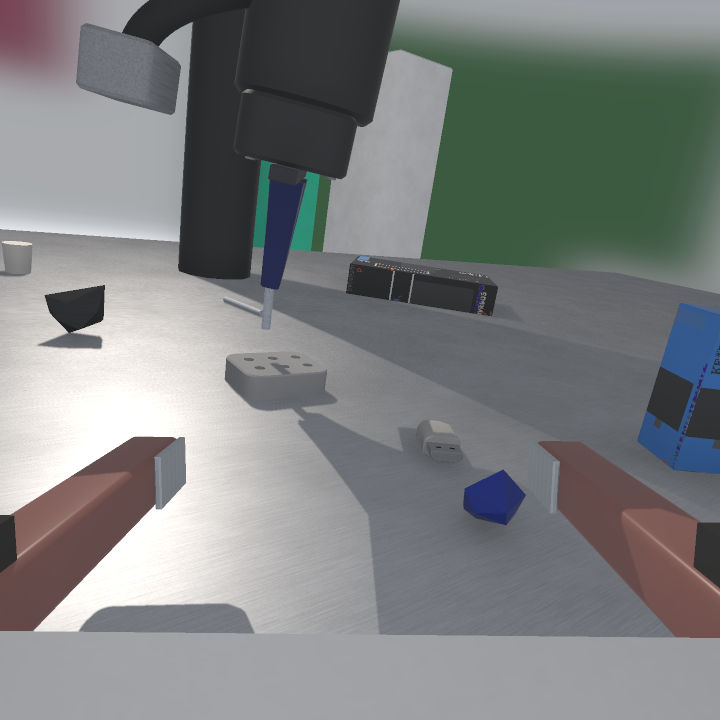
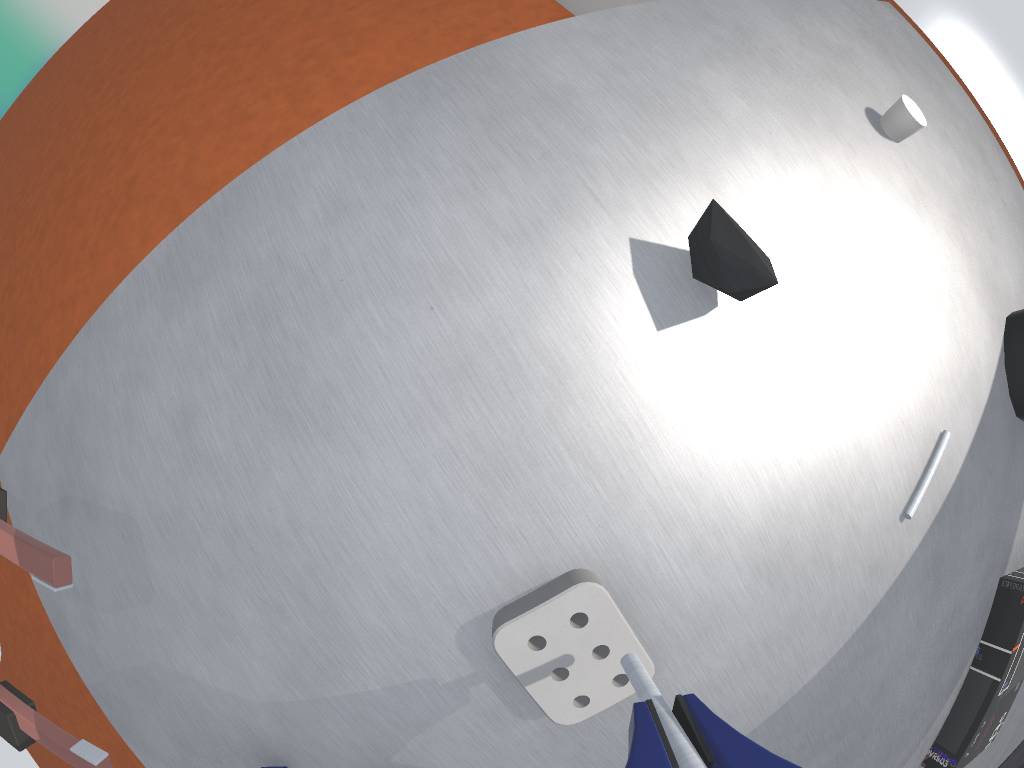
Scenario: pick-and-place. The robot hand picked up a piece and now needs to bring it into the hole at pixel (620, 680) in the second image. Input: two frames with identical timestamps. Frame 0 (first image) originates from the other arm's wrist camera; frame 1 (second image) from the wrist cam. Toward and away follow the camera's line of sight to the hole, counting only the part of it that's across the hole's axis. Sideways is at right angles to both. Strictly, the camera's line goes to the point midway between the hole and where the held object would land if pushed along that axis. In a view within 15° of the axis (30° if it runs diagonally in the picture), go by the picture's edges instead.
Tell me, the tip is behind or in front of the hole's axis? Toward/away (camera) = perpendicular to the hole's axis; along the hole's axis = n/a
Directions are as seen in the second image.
In front
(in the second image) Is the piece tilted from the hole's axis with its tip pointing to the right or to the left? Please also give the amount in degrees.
0 degrees
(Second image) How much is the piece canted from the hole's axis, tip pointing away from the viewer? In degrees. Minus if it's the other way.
0
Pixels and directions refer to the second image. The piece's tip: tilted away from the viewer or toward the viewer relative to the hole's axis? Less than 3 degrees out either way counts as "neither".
neither
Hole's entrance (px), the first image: (295, 357)
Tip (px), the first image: (265, 328)
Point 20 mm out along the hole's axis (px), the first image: (299, 322)
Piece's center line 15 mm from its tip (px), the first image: (268, 301)
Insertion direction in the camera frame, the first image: [-0.14, 0.95, 0.28]
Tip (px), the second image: (629, 660)
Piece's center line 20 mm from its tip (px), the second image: (652, 701)
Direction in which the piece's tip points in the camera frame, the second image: [-0.03, 0.10, 0.99]
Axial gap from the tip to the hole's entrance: 15.2 mm
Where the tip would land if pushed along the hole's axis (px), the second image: (615, 635)
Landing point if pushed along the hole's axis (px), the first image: (263, 354)
